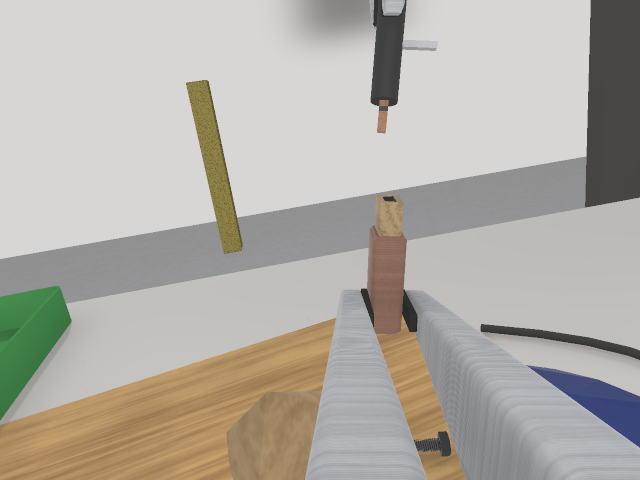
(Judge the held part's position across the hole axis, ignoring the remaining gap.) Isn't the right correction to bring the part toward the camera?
Yes
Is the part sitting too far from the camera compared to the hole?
Yes
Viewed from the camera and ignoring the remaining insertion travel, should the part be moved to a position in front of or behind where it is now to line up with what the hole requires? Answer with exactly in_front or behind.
in_front
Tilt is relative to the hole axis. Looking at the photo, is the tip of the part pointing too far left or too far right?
It's pointing too far left.
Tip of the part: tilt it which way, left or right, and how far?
2° to the right
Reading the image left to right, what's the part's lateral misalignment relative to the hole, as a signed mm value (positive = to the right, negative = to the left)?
-3 mm
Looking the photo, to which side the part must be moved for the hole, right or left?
Right
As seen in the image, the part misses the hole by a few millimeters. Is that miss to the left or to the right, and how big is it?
To the left, 3 mm
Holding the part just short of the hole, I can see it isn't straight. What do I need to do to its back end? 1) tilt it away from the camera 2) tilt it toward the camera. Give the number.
2
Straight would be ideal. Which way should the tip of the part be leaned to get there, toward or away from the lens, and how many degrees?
Away from the lens, 11°
